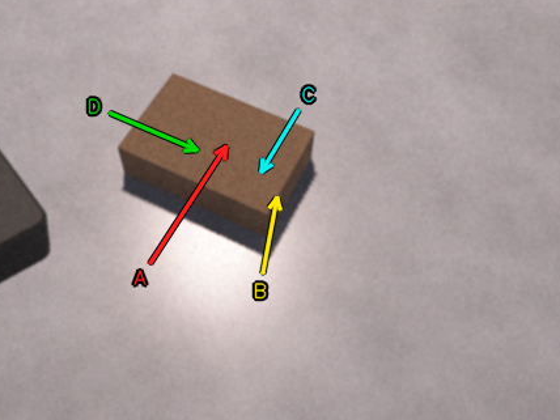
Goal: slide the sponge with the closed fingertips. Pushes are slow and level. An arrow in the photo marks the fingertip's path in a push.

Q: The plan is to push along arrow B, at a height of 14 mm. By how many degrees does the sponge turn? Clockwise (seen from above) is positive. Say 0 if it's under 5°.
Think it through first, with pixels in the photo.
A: The push goes from (262, 272) to (277, 197).
In the photo, it goes mostly up.
The center of mass is at (217, 152).
The push's line passes right of the center of mass.
Pushing up, right of the center of mass, turns it counterclockwise.
Answer: -18
